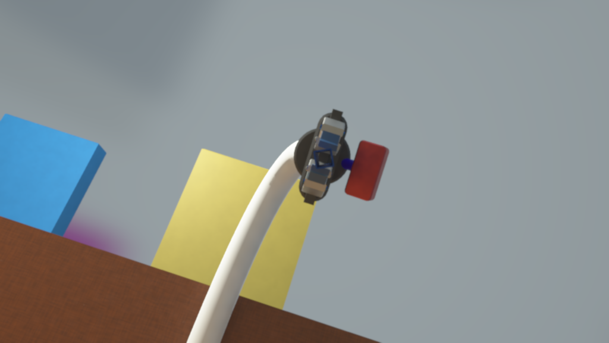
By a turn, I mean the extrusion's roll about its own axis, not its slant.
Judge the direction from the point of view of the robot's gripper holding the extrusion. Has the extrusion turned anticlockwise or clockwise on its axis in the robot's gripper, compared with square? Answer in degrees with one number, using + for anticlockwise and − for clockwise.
-26
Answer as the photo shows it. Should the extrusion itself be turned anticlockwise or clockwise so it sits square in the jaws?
clockwise
